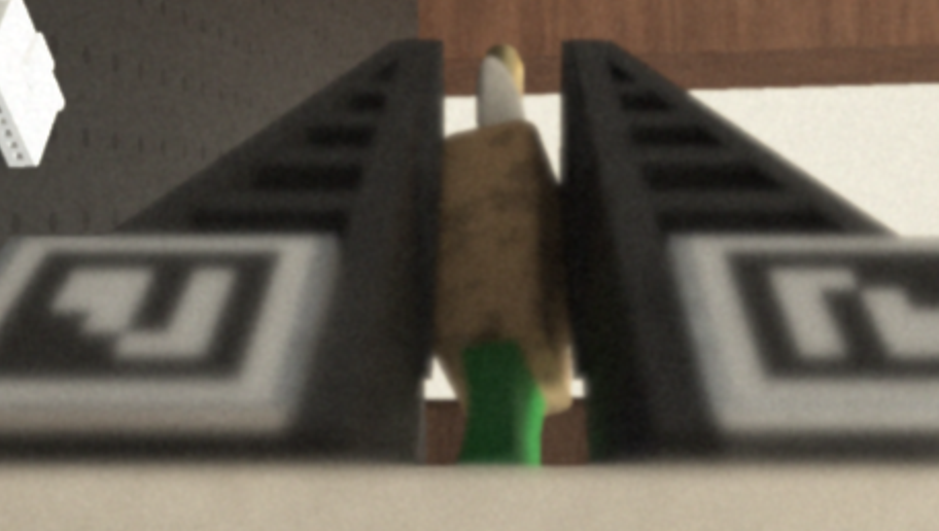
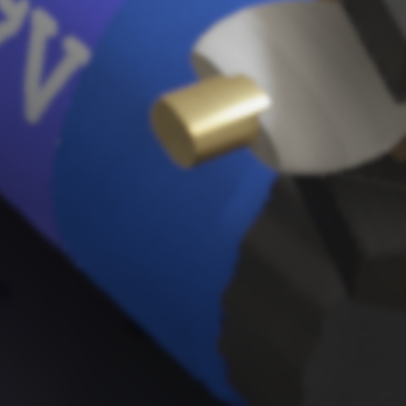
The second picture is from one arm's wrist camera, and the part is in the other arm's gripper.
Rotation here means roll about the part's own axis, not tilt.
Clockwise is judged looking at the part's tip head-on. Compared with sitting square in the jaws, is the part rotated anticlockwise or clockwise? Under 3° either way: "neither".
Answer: clockwise

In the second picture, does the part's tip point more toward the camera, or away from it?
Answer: toward

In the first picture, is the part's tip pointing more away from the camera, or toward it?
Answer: away
